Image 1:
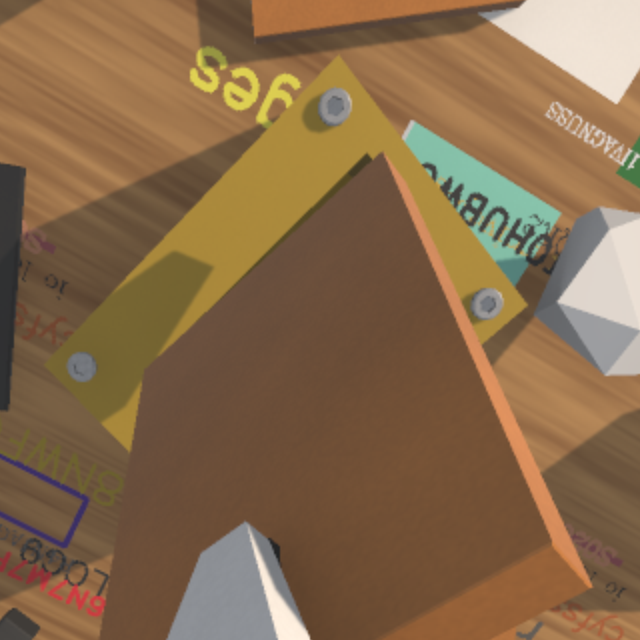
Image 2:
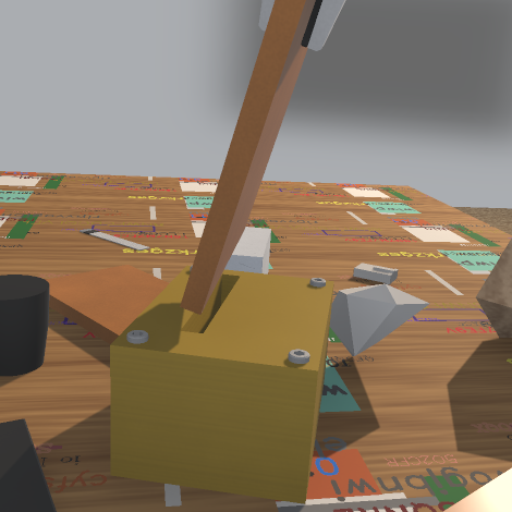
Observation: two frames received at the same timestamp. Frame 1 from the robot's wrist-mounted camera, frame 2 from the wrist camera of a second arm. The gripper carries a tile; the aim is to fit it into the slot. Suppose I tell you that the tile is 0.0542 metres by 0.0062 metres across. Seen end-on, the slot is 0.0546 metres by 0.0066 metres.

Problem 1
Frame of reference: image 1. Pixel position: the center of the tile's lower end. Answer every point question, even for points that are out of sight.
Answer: (263, 283)
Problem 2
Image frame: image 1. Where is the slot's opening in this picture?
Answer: (263, 280)
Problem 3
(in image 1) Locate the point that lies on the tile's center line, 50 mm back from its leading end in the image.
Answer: (273, 450)
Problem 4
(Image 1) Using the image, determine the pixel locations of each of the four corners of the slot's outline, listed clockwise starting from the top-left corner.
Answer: (147, 369), (367, 152), (390, 183), (171, 394)
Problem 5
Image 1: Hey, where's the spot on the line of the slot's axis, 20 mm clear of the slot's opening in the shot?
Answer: (263, 285)
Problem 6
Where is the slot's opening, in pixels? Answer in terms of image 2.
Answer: (214, 300)
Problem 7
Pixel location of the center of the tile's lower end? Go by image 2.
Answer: (215, 264)
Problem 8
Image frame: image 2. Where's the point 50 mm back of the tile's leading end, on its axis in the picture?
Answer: (264, 119)
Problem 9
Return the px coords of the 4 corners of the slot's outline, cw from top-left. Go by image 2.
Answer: (222, 274), (240, 276), (203, 333), (180, 330)
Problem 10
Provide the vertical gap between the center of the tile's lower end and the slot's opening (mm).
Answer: 11.8 mm
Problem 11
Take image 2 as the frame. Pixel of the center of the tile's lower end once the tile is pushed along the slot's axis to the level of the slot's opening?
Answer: (214, 300)
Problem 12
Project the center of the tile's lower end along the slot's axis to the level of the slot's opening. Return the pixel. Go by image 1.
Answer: (263, 280)
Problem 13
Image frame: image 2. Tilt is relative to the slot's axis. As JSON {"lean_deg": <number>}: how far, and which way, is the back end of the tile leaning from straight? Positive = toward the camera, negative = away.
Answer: {"lean_deg": 17}
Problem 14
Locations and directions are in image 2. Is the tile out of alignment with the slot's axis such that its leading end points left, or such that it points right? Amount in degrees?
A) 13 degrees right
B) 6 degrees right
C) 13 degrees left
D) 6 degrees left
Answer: C
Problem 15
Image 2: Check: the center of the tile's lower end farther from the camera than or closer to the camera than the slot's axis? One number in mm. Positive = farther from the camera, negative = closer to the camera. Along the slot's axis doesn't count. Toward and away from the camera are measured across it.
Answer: 0.1
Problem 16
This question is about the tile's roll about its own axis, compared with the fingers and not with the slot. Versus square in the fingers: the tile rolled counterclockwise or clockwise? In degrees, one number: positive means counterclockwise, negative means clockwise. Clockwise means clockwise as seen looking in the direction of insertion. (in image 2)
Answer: 0
